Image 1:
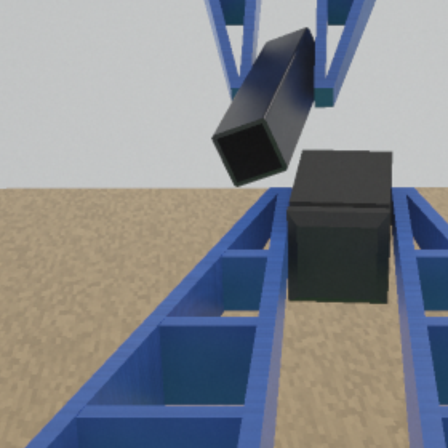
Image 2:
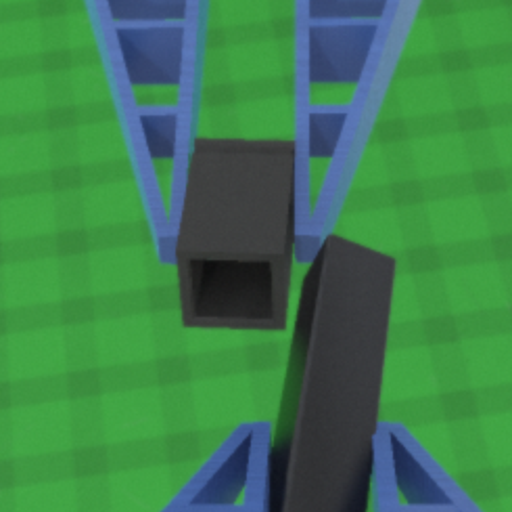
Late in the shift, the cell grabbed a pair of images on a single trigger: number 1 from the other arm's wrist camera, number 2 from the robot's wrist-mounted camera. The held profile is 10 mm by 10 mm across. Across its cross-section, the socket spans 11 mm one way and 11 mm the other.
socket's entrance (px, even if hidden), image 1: (347, 191)
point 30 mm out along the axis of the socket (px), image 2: (209, 459)
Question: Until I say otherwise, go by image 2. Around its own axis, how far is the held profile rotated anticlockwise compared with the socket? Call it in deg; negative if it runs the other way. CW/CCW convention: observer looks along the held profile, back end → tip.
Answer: -22
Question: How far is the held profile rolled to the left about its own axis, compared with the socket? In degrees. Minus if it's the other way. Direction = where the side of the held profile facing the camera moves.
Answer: -22
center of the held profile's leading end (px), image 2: (348, 271)
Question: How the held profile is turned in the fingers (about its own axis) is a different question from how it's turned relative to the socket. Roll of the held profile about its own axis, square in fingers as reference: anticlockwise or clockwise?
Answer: clockwise
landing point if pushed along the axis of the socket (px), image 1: (248, 156)
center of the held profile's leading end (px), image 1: (249, 153)
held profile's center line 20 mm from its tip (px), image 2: (333, 376)
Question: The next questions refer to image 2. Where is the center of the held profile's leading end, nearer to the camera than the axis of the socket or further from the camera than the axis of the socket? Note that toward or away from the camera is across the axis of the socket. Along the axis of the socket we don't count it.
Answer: nearer
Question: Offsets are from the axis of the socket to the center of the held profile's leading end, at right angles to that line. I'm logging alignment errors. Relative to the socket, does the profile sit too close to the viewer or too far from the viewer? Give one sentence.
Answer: It sits too close to the viewer.
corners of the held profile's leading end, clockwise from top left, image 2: (329, 232), (398, 259), (367, 309), (300, 283)
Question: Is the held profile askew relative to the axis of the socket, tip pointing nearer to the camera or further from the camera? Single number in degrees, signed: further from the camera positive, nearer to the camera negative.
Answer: 2
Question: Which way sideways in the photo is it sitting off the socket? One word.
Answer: right
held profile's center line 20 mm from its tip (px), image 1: (270, 108)
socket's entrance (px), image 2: (231, 291)
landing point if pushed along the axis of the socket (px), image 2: (349, 264)
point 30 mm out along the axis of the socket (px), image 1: (356, 129)
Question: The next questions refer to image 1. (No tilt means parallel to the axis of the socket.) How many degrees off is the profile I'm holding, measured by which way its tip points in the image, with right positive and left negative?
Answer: -3°
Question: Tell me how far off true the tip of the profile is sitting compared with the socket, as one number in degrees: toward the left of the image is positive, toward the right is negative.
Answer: 3°
